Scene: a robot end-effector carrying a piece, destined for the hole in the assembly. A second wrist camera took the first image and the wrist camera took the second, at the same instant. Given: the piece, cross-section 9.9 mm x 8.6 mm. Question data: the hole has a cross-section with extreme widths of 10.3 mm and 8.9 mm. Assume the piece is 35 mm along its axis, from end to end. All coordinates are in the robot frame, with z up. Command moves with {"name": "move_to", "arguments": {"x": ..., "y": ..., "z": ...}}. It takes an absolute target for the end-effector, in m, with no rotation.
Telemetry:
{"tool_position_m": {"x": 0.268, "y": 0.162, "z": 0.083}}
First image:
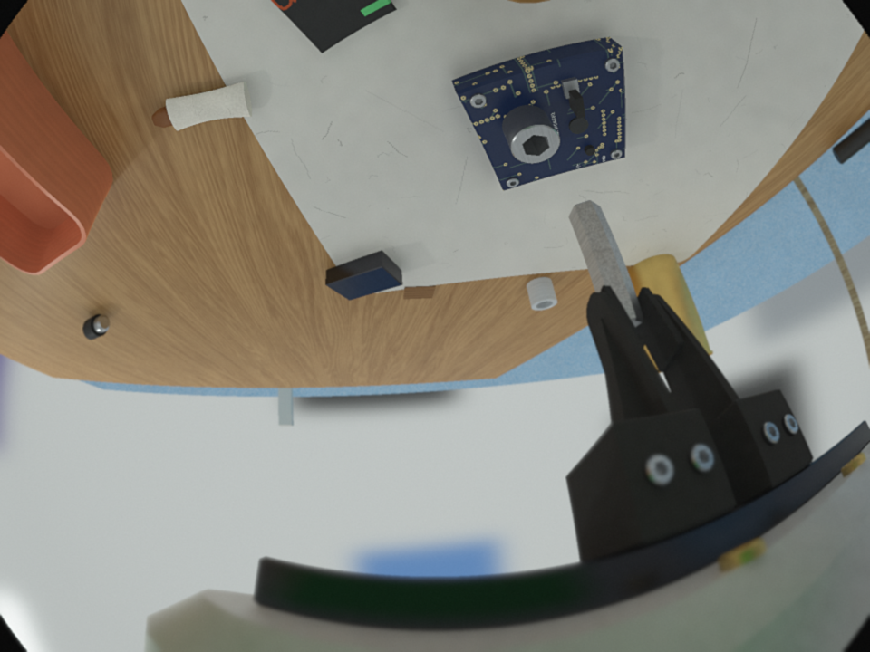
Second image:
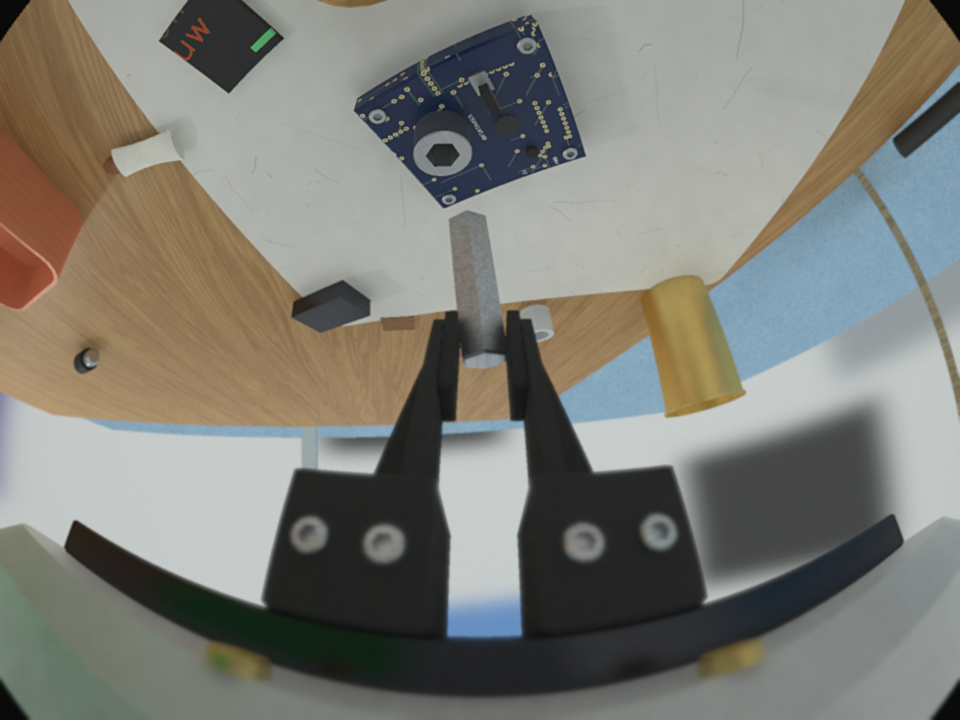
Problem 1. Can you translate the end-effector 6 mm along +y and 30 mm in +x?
{"name": "move_to", "arguments": {"x": 0.298, "y": 0.168, "z": 0.083}}
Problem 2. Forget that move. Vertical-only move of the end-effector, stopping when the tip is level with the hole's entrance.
{"name": "move_to", "arguments": {"x": 0.268, "y": 0.162, "z": 0.052}}
